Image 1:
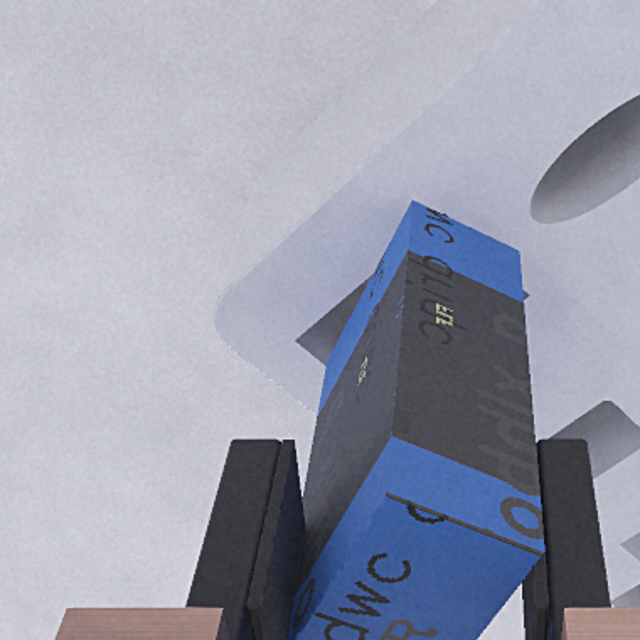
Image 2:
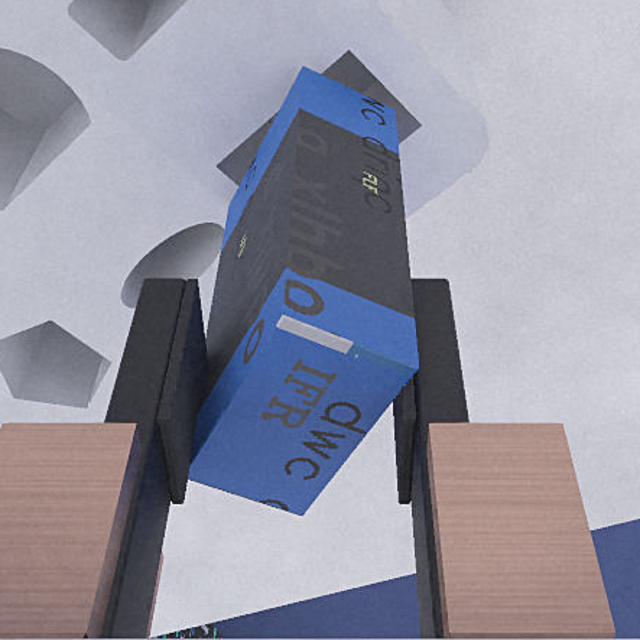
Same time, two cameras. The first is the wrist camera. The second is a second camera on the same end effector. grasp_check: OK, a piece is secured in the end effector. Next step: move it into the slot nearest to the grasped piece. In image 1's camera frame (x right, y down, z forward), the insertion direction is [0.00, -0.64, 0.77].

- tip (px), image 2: (308, 158)
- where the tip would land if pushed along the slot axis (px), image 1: (419, 305)
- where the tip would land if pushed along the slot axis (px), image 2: (309, 157)
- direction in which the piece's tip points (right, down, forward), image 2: [0.00, -0.62, 0.78]
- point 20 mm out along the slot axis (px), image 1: (406, 380)
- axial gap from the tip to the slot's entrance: 0.5 mm
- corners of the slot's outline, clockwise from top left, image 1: (294, 340), (444, 212), (529, 295), (380, 410)
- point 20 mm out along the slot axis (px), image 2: (314, 195)

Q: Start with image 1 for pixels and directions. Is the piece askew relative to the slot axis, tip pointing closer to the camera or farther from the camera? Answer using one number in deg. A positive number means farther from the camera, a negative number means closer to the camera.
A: +1

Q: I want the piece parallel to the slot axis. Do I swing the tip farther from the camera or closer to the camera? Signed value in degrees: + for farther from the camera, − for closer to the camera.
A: -1
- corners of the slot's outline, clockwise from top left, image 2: (215, 166), (349, 49), (422, 125), (289, 230)

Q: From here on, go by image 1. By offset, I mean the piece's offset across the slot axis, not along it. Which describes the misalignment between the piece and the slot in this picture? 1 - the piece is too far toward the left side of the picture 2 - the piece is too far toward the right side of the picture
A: 2
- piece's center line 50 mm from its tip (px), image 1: (409, 479)
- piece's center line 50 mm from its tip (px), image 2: (300, 305)
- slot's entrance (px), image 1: (410, 318)

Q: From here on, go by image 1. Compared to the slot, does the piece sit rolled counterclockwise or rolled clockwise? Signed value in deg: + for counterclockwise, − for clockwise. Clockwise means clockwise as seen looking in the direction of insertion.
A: +20

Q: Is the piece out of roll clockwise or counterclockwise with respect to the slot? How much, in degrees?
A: counterclockwise, 20 degrees

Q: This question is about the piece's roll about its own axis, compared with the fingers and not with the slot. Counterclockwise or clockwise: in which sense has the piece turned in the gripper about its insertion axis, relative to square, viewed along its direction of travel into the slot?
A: Clockwise

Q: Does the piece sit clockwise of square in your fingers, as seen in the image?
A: Yes
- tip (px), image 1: (419, 307)

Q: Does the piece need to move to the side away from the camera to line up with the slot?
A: Yes

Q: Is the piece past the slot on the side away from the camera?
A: No
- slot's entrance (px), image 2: (317, 146)

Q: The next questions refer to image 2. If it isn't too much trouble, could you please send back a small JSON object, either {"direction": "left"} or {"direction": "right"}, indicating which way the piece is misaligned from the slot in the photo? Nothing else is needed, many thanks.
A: {"direction": "left"}

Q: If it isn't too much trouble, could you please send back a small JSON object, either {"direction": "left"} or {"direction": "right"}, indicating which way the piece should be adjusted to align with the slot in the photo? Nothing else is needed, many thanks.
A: {"direction": "right"}
